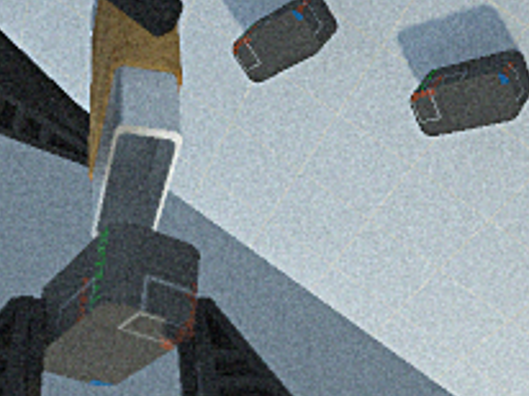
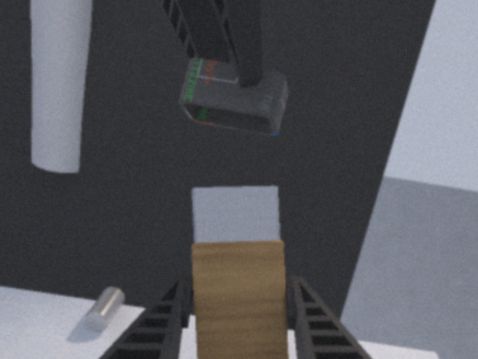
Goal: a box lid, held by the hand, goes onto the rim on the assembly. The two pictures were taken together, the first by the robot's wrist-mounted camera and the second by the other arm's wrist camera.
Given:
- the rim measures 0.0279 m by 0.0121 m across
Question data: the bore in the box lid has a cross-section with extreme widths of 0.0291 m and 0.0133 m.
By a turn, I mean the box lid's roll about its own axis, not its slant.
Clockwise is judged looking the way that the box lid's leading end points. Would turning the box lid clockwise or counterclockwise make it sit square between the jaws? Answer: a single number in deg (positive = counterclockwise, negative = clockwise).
+26.5
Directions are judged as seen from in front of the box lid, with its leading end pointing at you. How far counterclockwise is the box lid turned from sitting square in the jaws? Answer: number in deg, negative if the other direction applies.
+26.5
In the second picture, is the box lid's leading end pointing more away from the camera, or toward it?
Toward
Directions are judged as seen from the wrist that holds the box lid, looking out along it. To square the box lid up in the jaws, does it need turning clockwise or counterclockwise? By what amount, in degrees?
26.5 deg counterclockwise
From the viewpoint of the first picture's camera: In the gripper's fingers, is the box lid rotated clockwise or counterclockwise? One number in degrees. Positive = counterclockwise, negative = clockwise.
-26.5
